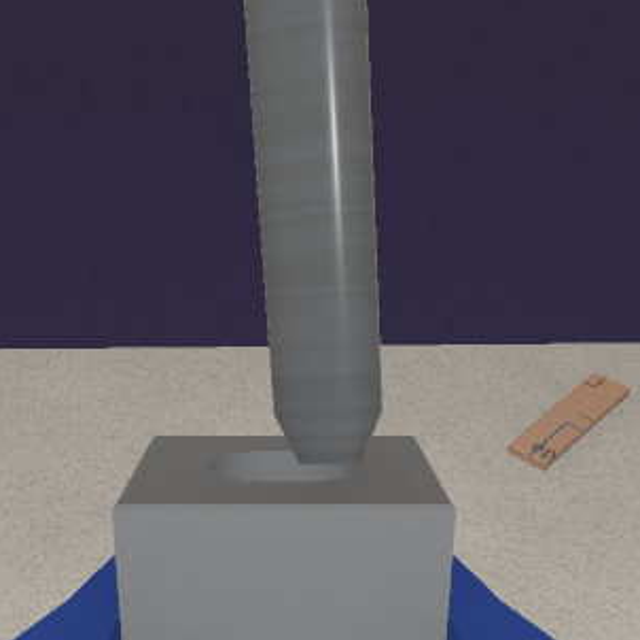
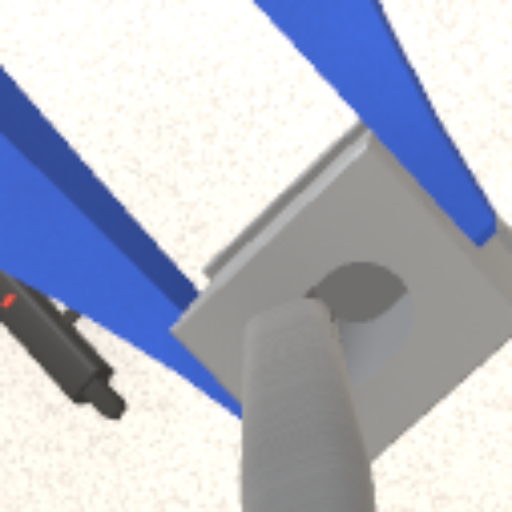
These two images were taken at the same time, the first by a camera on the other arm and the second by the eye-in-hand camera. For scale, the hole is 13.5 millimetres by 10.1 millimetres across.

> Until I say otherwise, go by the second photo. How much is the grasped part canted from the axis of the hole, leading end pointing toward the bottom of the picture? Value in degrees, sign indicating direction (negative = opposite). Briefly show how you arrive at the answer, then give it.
Leading end at (288, 325)
50 mm back along its center line: (306, 481)
If it were straight, that would be at (217, 463)
The difference has a component of 18.0 px toward the bottom of the picture
At about 14.15 px/mm, that's 18.0 / 14.15 = 1.3 mm
Its rear end leans asin(1.3 / 50) = 1° that way, so its leading end points toward the top of the picture
So: -1

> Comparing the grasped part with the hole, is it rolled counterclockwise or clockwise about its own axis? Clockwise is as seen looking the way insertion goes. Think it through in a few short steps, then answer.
Across its leading end, its midline runs from (261, 335) to (314, 315)
Matched to the hole, that would run from (267, 344) to (308, 305)
So it's rolled about 23° clockwise
So: Clockwise

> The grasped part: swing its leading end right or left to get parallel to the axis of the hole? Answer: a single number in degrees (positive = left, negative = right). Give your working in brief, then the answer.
Leading end at (288, 325)
50 mm back along its center line: (306, 481)
If it were straight, that would be at (217, 463)
The difference has a component of 87.5 px right
At about 14.58 px/mm, that's 87.5 / 14.58 = 6.0 mm
Its rear end leans asin(6.0 / 50) = 7° that way, so its leading end points left
So: -7
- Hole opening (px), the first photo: (283, 465)
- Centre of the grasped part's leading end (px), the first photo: (330, 461)
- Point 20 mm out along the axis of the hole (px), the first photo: (283, 222)
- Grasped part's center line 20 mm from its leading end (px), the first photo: (315, 203)
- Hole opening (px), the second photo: (348, 326)
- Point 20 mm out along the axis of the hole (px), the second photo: (333, 371)
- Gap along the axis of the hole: 1.5 mm
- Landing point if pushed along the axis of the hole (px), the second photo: (289, 322)
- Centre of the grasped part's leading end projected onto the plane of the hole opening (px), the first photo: (329, 478)

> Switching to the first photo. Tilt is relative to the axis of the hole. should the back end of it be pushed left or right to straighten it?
right

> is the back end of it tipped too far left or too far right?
left
